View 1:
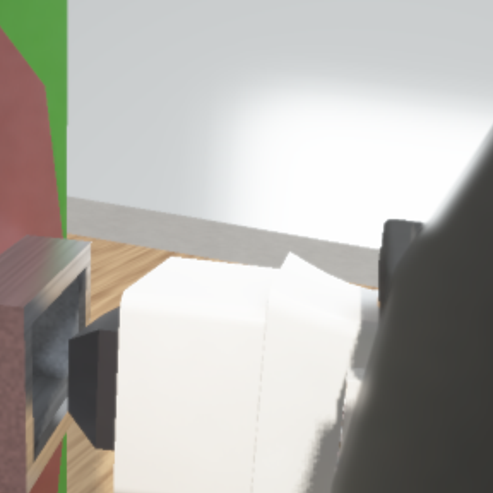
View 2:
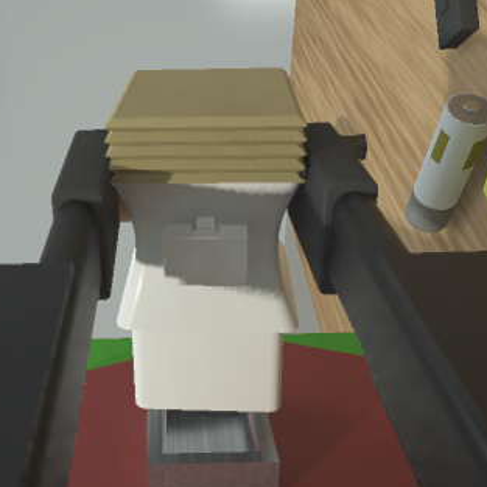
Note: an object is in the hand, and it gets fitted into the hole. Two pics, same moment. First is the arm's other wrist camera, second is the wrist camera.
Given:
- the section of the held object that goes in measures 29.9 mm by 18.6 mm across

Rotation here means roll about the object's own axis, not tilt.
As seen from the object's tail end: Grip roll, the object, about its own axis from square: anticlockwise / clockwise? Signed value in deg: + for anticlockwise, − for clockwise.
-4
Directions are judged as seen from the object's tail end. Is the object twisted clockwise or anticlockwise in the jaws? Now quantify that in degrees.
4 deg clockwise
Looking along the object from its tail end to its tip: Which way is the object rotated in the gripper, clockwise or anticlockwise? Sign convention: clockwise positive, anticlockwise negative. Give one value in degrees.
4
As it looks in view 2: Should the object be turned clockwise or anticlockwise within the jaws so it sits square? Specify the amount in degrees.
4 deg anticlockwise
